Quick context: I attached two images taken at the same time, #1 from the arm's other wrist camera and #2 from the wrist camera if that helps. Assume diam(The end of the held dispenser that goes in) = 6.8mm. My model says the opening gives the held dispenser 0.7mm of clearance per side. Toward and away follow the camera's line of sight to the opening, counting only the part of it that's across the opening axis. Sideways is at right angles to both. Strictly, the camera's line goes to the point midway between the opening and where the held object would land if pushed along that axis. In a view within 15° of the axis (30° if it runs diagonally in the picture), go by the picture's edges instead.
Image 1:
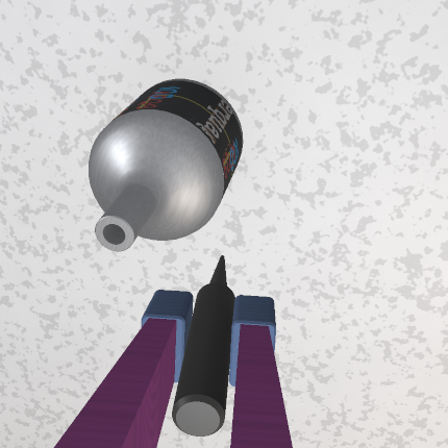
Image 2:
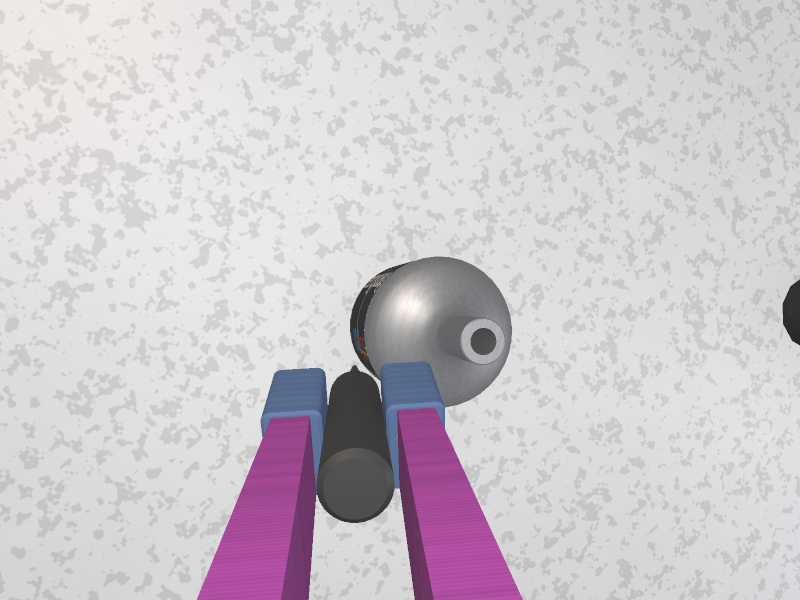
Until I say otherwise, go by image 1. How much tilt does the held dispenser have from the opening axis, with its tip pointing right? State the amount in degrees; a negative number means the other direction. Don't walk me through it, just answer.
-4.0
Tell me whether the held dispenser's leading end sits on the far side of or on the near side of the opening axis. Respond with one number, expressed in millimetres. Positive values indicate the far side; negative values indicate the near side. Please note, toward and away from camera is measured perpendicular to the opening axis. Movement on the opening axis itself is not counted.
-20.5
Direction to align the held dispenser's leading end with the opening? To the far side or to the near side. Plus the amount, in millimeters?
Far side, 20.5 mm
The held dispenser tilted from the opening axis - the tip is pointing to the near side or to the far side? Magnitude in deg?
Far side, 8.2 degrees
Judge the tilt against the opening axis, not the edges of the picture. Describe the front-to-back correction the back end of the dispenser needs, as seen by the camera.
Leaning away from the camera
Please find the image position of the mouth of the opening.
[114, 234]
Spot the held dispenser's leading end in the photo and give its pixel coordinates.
[222, 257]
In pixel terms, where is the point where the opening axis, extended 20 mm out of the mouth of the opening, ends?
[91, 264]
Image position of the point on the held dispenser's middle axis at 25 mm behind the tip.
[216, 296]
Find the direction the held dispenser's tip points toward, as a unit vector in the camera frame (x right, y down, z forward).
[0.06, -0.38, 0.92]
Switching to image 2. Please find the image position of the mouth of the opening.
[483, 341]
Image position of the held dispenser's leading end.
[354, 367]
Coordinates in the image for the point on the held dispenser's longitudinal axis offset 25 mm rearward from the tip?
[354, 392]
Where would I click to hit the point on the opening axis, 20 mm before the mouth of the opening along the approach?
[509, 347]
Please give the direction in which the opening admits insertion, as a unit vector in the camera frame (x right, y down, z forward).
[-0.20, 0.00, 0.98]
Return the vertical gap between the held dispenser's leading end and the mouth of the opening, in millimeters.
10.9 mm
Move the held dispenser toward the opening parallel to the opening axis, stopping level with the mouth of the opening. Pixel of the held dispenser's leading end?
[350, 363]
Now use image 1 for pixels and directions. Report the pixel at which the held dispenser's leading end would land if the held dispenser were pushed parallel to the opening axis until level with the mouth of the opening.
[228, 240]
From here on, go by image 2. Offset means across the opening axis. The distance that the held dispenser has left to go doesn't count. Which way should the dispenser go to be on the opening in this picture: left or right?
right
